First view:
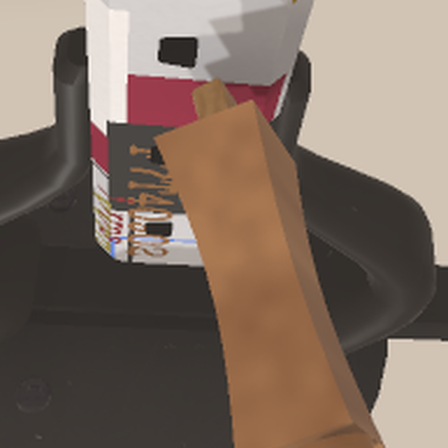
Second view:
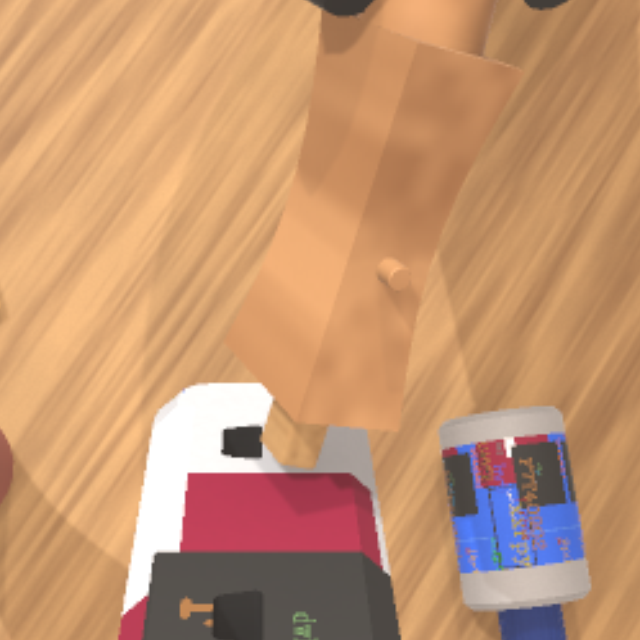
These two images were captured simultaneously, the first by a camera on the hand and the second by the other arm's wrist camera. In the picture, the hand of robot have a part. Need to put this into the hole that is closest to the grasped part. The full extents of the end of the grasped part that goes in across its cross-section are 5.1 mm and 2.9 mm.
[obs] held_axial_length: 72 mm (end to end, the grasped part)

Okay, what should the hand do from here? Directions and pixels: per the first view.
Swing the part's tail end 16° left and 6° farther from the camera, pivoting on its tip. Twist it 23° clockwise, as seen from its tail end. Shift the part 3.2 mm left and 4.6 mm closer to the camera. Then push it straight in.
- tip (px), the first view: [212, 95]
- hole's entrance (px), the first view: [177, 51]
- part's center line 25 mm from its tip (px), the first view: [289, 361]
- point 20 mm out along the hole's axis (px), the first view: [161, 279]
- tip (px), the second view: [285, 452]
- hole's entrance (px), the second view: [242, 441]
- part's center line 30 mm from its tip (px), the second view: [408, 71]
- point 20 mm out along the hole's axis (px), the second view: [240, 206]
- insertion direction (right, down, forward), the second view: [0.00, 0.91, 0.42]
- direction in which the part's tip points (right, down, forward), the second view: [-0.28, 0.91, 0.31]
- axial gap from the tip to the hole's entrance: 1.6 mm
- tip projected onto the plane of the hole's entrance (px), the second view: [285, 470]
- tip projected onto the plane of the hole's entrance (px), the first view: [213, 79]
